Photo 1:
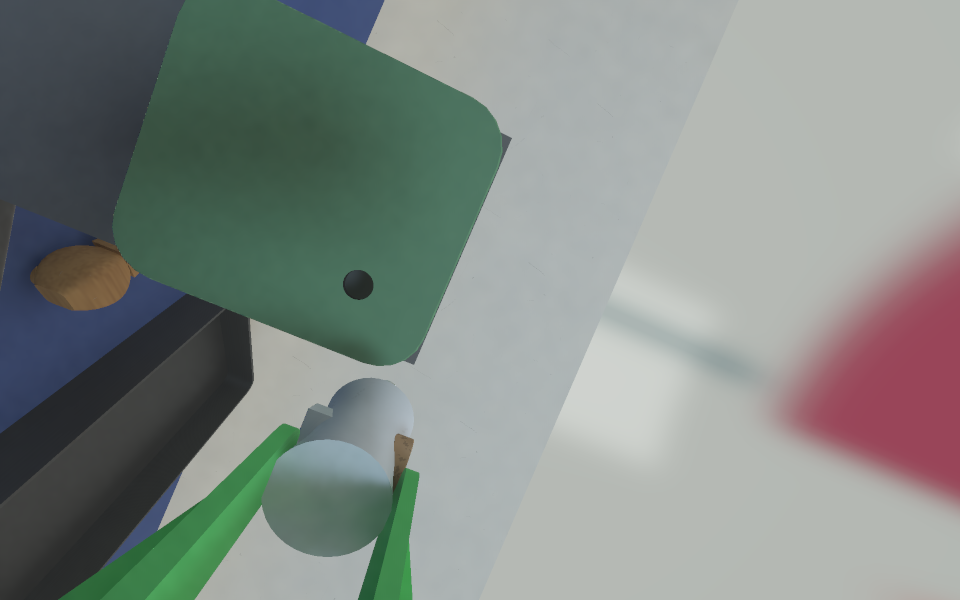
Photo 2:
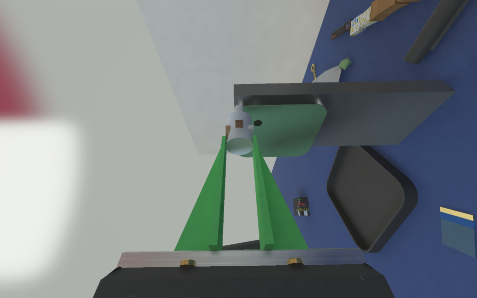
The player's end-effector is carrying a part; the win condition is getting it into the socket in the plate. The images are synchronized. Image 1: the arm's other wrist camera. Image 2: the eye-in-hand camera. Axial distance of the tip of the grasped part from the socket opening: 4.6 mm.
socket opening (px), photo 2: (257, 123)
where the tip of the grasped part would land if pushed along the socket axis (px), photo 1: (388, 384)
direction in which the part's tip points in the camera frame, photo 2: [-0.01, -0.79, 0.62]
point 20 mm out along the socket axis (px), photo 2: (259, 141)

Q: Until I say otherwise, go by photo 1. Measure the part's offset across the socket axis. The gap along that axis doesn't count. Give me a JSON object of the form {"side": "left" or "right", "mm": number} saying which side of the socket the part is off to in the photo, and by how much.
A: {"side": "right", "mm": 6}
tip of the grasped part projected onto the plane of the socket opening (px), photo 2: (238, 103)
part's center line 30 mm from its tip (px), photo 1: (343, 470)

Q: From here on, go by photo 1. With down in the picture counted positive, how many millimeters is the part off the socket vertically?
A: 25 mm

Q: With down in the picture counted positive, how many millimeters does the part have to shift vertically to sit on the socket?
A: -25 mm
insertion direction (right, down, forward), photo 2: [-0.01, -0.79, 0.62]
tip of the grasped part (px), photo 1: (384, 392)
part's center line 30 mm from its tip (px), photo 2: (239, 138)
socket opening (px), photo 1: (358, 284)
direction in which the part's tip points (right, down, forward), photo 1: [-0.06, -0.13, 0.99]
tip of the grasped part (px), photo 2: (238, 107)

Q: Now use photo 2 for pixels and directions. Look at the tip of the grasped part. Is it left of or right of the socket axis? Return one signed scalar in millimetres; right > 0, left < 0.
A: -14

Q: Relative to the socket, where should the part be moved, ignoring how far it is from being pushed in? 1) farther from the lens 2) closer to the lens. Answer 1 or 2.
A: 1

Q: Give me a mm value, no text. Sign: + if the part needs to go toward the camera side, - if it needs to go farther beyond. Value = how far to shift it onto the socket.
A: -21
